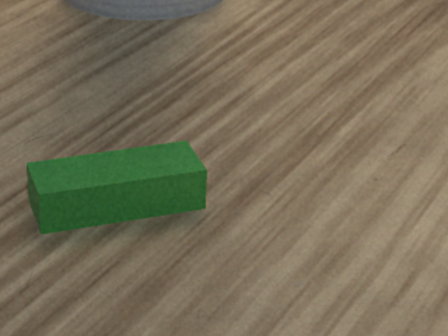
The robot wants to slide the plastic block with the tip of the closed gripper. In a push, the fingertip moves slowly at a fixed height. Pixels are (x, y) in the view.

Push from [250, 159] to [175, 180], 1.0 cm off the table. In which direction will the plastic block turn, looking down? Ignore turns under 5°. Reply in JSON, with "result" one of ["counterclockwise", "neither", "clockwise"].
{"result": "clockwise"}
